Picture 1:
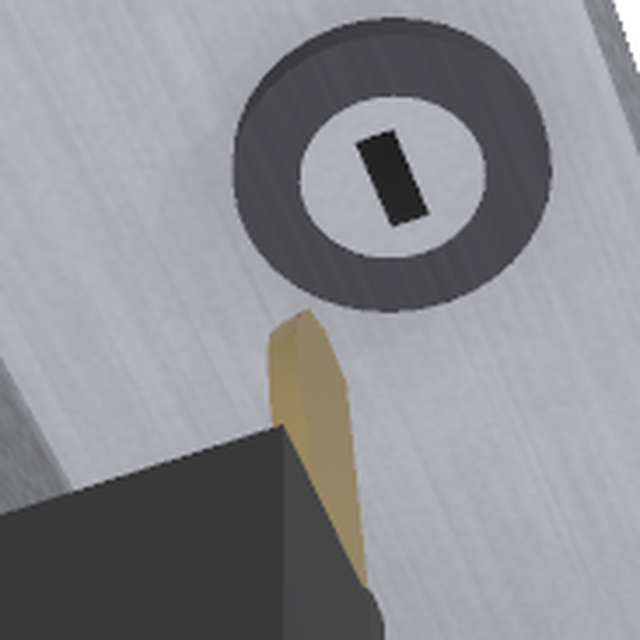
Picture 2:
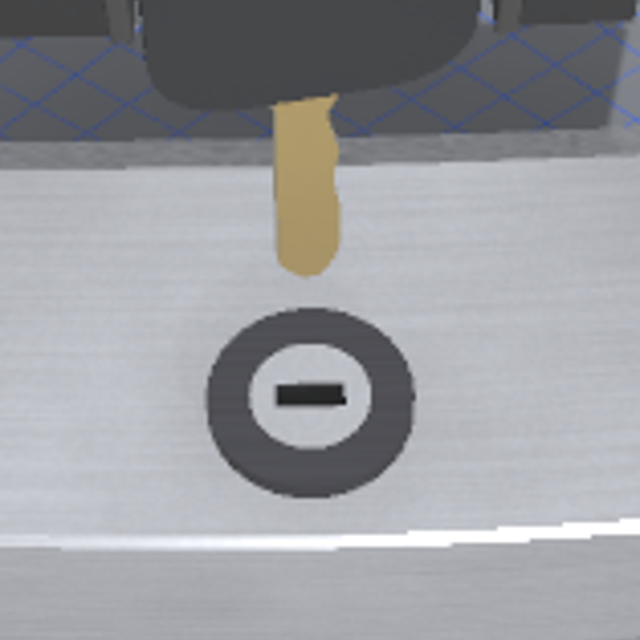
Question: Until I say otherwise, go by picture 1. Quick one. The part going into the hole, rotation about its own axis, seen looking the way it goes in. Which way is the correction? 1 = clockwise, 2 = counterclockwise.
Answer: 1

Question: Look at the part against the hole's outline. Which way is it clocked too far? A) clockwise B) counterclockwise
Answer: B

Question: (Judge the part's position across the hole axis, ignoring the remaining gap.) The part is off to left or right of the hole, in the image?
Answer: Left

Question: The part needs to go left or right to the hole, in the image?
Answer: Right

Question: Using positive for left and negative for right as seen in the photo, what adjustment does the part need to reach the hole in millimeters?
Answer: -6.3 mm

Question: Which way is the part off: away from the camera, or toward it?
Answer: away

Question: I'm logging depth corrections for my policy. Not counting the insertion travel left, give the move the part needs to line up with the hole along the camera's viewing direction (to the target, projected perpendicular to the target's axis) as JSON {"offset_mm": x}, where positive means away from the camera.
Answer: {"offset_mm": -1.7}

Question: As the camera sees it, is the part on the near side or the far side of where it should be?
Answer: the far side
